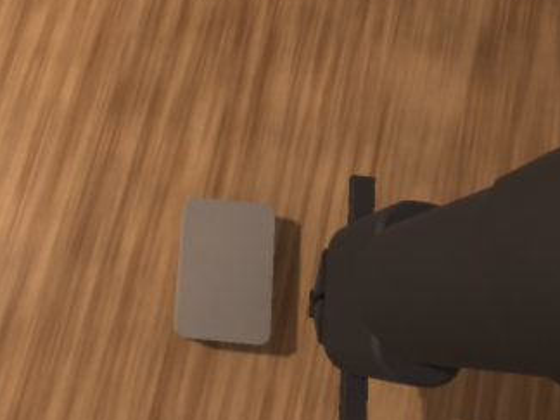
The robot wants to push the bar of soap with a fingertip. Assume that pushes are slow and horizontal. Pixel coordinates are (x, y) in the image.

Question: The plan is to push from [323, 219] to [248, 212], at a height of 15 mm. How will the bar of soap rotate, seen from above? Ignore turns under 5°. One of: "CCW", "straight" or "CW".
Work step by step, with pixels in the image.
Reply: In the image, it goes mostly left.
The center of mass is at [223, 271].
The push's line passes above the center of mass.
Pushing left, above the center of mass, turns it counterclockwise.
Answer: CCW
